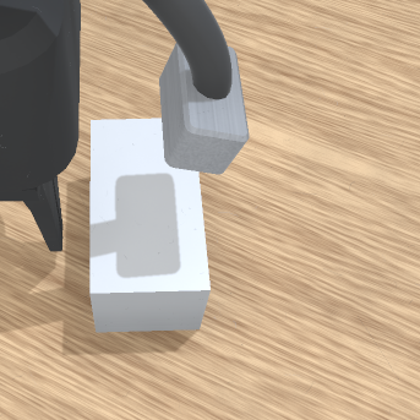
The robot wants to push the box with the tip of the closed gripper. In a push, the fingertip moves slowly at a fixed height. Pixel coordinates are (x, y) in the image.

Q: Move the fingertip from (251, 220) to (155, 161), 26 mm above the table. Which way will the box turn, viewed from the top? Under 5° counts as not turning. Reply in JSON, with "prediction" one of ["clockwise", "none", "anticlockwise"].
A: {"prediction": "anticlockwise"}
